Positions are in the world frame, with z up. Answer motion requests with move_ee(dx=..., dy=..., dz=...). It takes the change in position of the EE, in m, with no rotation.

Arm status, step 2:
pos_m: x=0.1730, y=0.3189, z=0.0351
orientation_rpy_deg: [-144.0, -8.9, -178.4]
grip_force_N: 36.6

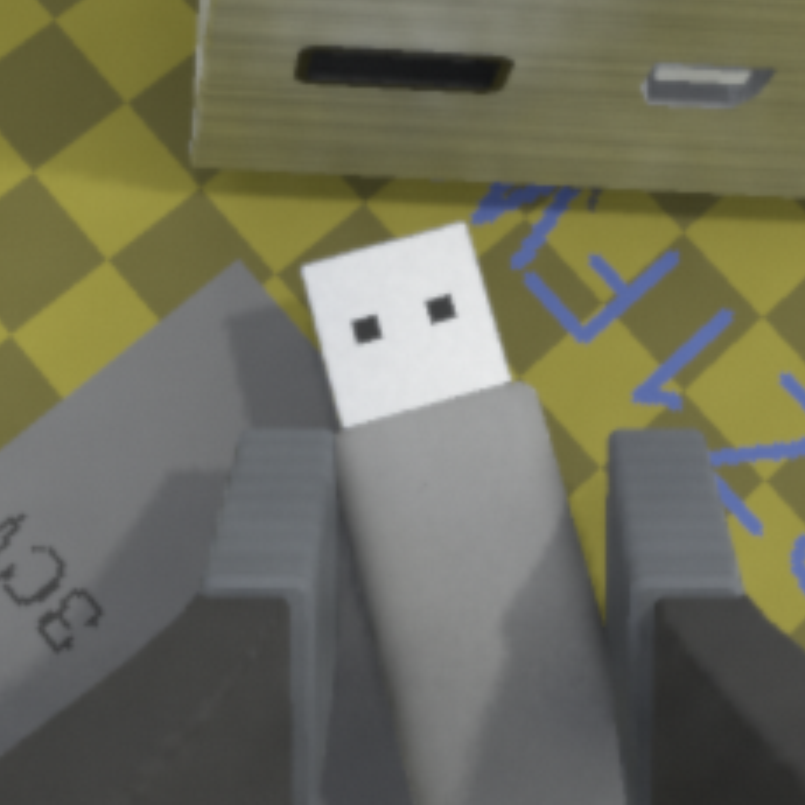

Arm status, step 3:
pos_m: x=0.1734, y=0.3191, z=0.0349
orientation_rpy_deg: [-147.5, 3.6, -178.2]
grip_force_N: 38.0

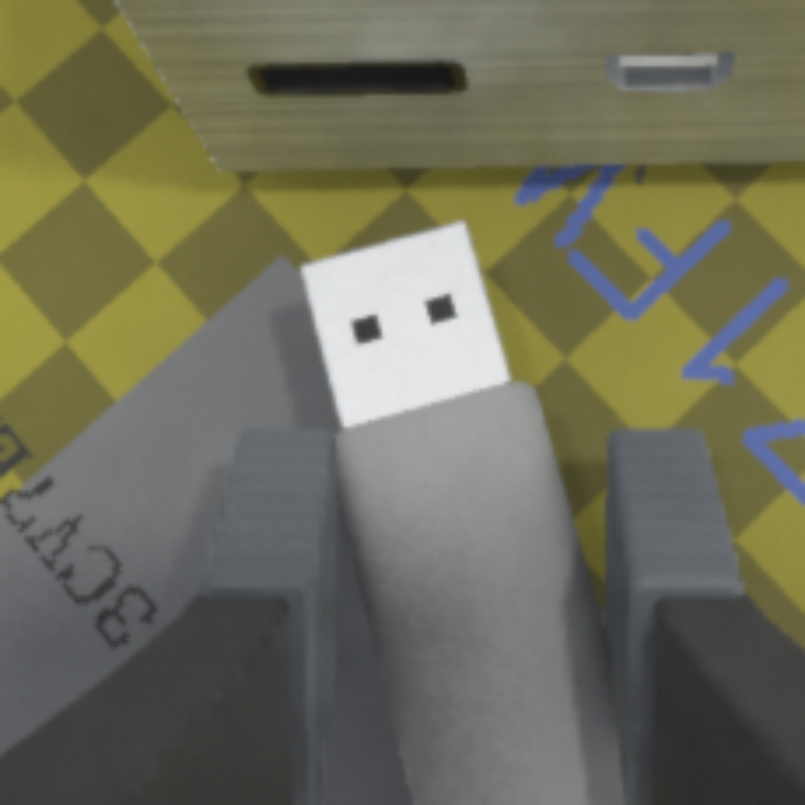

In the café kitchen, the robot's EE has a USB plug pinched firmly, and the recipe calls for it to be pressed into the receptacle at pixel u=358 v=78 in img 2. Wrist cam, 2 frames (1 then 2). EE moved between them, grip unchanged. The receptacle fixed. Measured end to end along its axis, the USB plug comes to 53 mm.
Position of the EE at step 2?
x=0.1730, y=0.3189, z=0.0351
